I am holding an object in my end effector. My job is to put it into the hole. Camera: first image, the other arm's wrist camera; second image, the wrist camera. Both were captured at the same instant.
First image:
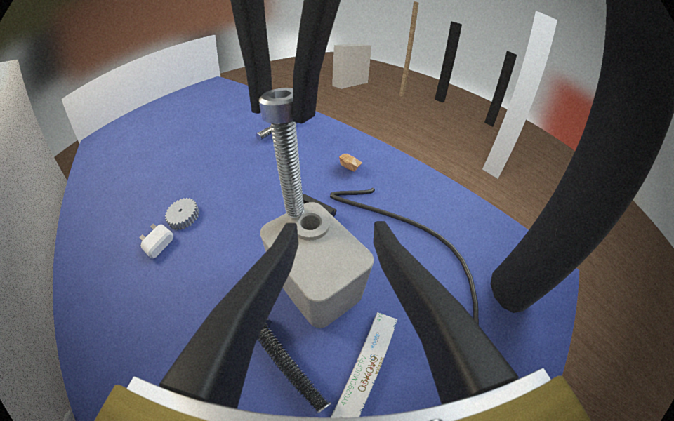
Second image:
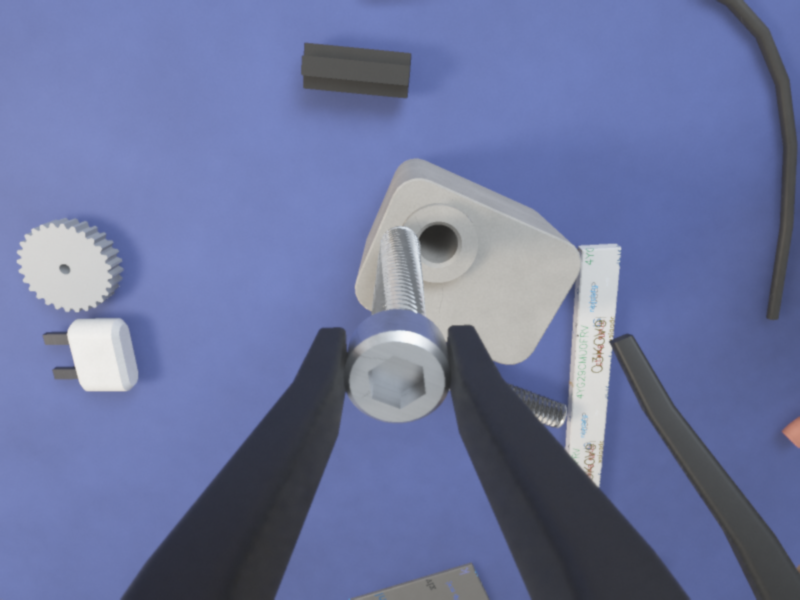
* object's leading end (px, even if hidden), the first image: (295, 211)
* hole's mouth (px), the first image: (310, 221)
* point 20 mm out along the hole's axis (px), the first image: (309, 204)
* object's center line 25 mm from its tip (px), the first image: (291, 189)
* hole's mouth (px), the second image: (438, 245)
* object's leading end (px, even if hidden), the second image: (400, 244)
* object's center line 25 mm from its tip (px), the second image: (399, 266)
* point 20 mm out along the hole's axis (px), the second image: (441, 259)
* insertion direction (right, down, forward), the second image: [0.01, -0.36, 0.93]
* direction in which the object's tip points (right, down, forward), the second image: [0.01, -0.41, 0.91]
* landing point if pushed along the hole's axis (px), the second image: (400, 242)
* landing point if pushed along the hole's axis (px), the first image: (295, 213)
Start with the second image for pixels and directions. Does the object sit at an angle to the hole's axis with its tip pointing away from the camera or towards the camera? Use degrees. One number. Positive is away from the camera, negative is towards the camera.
-3
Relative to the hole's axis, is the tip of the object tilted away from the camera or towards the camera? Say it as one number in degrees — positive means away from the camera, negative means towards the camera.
-3
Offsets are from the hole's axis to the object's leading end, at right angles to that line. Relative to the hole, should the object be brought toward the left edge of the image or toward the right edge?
It should be brought toward the right edge.
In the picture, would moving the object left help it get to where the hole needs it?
No
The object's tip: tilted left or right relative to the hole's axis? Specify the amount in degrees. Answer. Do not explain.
0°
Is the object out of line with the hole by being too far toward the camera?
Yes
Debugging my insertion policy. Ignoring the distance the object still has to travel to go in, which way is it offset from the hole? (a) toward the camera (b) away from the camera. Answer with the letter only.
a
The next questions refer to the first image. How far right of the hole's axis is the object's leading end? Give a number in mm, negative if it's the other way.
-12
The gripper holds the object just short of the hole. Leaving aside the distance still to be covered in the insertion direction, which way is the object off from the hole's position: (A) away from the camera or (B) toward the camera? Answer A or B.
A
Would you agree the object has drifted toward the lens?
No
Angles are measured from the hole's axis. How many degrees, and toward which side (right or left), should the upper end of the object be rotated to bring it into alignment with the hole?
2° to the right
